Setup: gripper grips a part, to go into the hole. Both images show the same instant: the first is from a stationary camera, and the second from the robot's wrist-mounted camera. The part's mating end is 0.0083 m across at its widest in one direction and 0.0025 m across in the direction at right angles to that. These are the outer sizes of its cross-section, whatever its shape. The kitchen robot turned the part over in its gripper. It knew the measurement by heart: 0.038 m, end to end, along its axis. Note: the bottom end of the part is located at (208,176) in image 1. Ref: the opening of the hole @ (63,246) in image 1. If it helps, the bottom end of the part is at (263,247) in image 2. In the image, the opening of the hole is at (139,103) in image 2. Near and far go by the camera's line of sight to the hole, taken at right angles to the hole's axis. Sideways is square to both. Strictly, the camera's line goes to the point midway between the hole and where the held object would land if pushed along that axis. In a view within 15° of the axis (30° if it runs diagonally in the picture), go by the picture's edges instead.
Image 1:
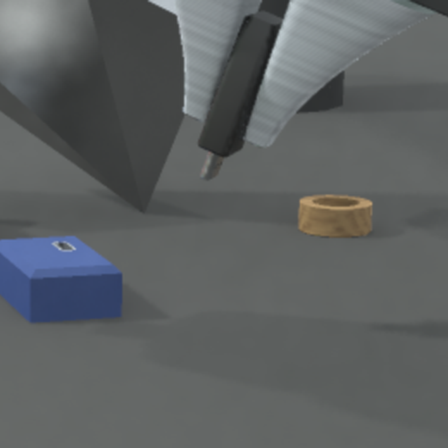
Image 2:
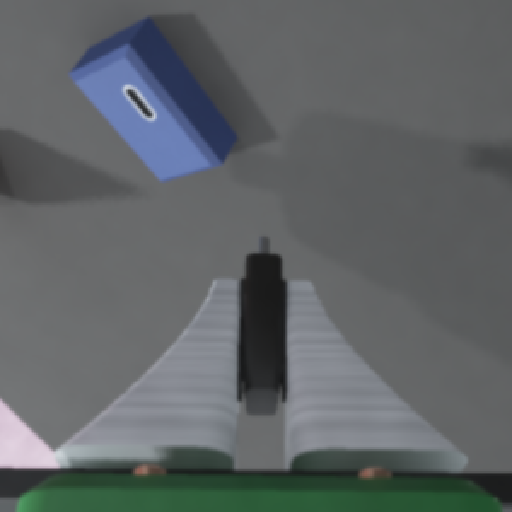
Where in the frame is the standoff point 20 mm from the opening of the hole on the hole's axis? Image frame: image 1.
(64,162)

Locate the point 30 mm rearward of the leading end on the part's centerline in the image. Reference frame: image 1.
(256,51)

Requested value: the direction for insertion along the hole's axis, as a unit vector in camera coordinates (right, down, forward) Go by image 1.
[-0.02, 0.96, 0.30]

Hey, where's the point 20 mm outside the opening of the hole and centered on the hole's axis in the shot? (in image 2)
(100,162)

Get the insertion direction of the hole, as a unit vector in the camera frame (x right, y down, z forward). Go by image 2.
[0.33, -0.80, 0.50]

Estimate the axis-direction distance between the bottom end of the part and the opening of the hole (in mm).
21.4 mm

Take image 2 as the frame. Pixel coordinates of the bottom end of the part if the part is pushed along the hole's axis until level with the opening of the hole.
(294,180)

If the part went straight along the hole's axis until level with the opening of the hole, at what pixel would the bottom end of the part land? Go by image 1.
(205,269)

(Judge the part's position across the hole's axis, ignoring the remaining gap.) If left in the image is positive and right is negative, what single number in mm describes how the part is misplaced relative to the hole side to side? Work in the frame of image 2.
-39.3 mm

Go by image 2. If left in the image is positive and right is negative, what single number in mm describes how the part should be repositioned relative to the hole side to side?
+39.3 mm

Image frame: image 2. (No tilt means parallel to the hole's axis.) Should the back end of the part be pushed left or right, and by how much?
Left, 17°

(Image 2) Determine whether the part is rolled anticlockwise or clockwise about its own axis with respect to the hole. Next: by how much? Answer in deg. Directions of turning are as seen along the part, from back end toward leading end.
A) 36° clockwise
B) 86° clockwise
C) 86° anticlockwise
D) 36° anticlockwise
A

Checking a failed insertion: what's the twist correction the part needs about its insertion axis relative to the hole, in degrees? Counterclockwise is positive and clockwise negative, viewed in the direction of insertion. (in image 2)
36°

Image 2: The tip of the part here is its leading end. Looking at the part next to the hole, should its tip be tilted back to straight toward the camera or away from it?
Its tip should be tilted back toward the camera.

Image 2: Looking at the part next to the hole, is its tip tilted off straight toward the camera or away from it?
Its tip is tilted off away from the camera.
